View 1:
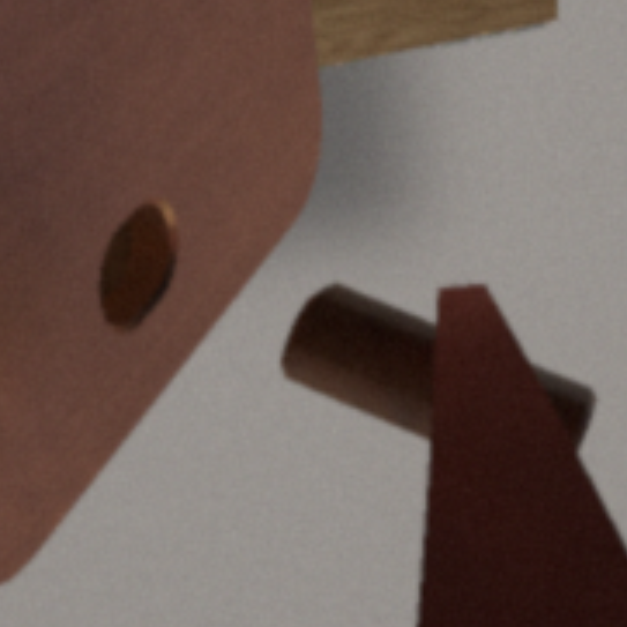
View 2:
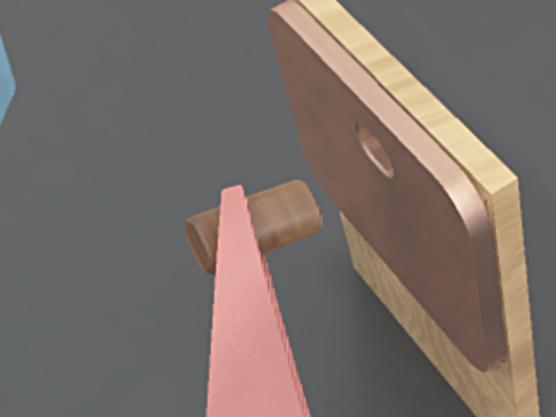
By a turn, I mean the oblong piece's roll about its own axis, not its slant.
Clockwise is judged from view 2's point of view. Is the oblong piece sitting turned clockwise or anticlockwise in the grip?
Clockwise
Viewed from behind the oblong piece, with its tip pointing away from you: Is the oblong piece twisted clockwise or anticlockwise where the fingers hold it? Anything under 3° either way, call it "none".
Clockwise
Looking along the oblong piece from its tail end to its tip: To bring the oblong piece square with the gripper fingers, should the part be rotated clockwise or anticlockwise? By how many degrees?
24.0° anticlockwise
